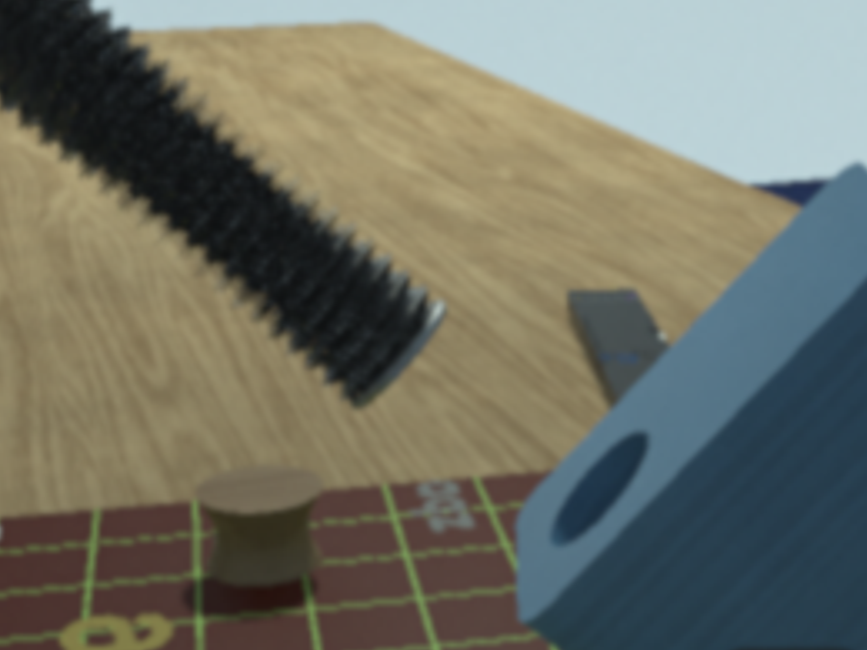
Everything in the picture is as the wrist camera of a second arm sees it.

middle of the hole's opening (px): (599, 488)
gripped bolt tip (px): (402, 358)
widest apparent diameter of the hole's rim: 146 px
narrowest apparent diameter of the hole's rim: 43 px
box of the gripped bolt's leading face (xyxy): [358, 309, 446, 409]
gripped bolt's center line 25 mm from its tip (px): (261, 237)
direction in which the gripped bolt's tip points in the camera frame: [0.72, 0.65, 0.24]
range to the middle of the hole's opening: 24.2 cm
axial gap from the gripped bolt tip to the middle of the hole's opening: 33.2 mm
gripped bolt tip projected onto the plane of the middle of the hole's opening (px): (580, 505)
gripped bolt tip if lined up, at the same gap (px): (420, 340)
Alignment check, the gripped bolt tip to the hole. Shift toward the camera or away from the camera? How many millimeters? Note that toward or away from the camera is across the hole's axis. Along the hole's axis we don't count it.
toward, 1.7 mm
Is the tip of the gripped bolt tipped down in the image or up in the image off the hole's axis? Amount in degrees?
down, 1°
